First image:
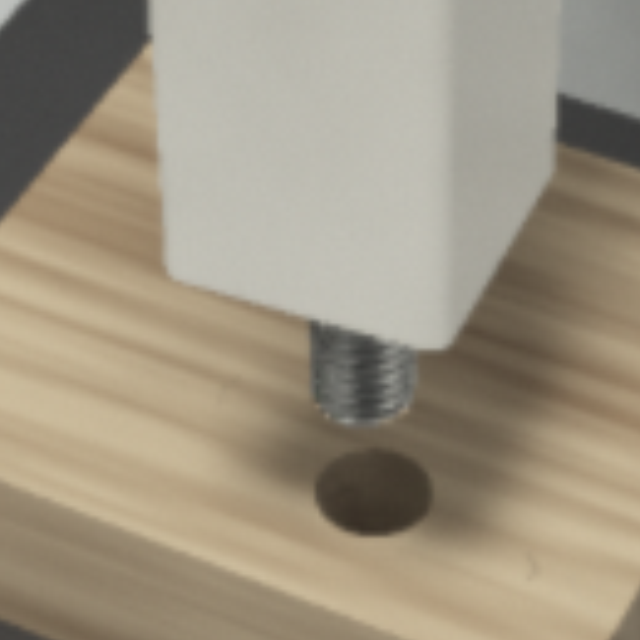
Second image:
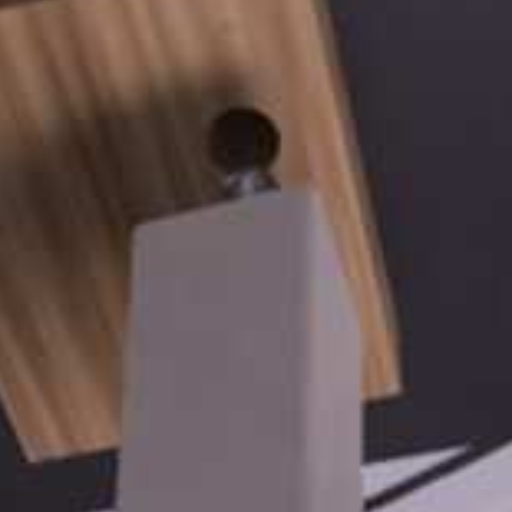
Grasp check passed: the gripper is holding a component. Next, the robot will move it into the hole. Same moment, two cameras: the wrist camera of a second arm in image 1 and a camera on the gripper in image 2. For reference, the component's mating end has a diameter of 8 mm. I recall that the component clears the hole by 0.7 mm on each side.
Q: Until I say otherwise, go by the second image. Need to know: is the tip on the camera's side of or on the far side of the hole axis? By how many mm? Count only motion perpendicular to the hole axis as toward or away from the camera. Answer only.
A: Far side, 0.2 mm

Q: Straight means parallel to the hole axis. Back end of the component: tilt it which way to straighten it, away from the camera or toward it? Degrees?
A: Toward the camera, 2°

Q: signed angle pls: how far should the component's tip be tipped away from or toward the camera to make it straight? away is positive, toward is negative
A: +2°
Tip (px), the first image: (363, 392)
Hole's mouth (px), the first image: (373, 492)
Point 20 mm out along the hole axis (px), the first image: (379, 301)
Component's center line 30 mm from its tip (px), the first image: (359, 54)
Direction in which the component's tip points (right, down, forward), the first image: [0.06, 0.56, 0.83]
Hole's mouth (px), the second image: (243, 142)
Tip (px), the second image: (252, 197)
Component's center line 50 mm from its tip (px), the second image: (245, 485)
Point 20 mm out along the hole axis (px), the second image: (240, 234)
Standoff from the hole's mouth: 11.7 mm
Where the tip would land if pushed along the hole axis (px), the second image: (253, 144)
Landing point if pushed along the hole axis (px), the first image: (360, 500)

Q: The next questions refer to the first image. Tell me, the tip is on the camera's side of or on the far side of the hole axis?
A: Camera's side

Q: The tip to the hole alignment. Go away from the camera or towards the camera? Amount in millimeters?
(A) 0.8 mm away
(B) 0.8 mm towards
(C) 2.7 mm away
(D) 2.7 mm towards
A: A
